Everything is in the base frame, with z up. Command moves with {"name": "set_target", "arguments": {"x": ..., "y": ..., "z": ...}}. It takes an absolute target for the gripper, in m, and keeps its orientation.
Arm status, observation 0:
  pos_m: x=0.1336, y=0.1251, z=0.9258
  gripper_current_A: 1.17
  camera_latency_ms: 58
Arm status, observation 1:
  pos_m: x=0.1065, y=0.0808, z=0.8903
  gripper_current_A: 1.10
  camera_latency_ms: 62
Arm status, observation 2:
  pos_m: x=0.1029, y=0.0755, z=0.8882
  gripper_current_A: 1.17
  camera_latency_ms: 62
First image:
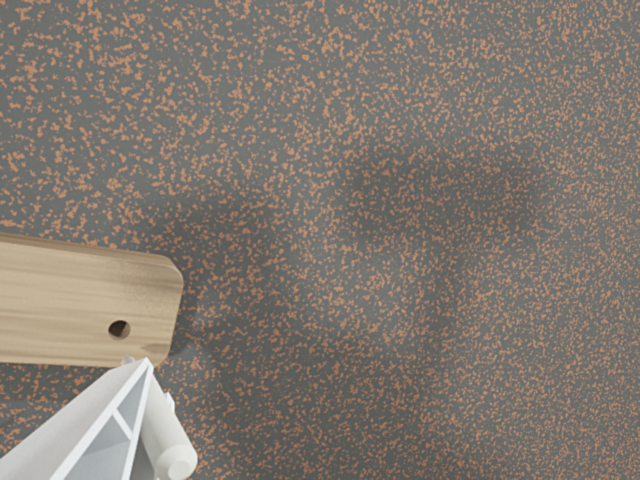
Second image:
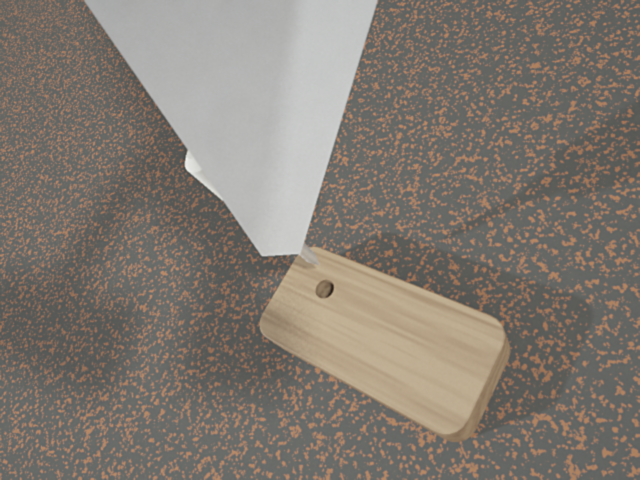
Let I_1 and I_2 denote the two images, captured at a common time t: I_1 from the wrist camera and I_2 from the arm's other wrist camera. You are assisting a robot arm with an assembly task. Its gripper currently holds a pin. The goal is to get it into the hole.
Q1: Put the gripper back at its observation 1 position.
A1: {"name": "set_target", "arguments": {"x": 0.1065, "y": 0.0808, "z": 0.8903}}

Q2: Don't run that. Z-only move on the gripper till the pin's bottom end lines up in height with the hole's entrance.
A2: {"name": "set_target", "arguments": {"x": 0.1029, "y": 0.0755, "z": 0.8817}}

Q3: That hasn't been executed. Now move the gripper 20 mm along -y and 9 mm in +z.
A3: {"name": "set_target", "arguments": {"x": 0.1029, "y": 0.0555, "z": 0.8972}}

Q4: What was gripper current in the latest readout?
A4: 1.17 A
